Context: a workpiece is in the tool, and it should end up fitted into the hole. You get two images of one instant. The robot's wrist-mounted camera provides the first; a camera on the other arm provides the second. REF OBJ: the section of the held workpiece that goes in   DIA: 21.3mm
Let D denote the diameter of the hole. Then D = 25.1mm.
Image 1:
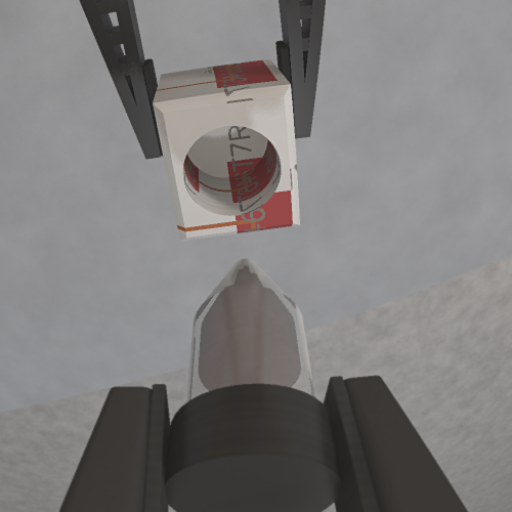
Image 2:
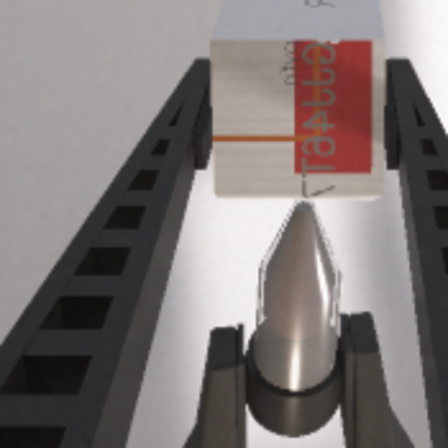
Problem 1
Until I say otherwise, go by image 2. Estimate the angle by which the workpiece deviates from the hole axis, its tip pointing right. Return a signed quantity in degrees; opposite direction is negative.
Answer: 4

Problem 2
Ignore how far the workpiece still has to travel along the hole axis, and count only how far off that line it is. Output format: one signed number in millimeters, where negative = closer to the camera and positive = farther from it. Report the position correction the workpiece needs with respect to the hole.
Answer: -12.7

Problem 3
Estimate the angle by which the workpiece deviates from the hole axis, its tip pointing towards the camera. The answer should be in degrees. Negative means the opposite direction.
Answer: 1

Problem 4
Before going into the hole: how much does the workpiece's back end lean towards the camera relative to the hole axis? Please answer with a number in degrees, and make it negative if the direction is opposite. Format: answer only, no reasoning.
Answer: -1
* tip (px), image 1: (245, 268)
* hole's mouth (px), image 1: (232, 172)
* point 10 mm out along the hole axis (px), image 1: (235, 190)
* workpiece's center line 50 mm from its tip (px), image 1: (252, 470)
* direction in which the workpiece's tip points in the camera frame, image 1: [0.06, -0.55, 0.83]
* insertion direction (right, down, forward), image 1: [0.00, -0.53, 0.85]
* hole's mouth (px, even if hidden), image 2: (302, 146)
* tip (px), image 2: (304, 204)
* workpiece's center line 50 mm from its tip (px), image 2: (293, 373)
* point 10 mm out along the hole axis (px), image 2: (303, 186)
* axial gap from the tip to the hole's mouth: 23.9 mm
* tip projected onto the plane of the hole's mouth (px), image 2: (303, 116)
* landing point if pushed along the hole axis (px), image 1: (236, 215)
